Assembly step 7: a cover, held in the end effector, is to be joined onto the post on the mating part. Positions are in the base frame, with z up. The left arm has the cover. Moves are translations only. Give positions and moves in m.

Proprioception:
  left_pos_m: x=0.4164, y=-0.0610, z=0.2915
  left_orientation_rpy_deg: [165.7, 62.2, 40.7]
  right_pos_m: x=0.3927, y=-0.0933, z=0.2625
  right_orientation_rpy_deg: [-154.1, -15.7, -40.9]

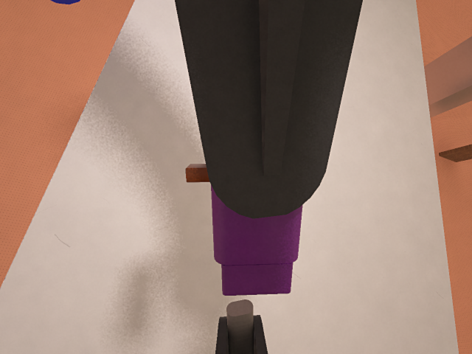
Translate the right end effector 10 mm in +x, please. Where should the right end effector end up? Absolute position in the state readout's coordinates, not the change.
x=0.4027, y=-0.0933, z=0.2625
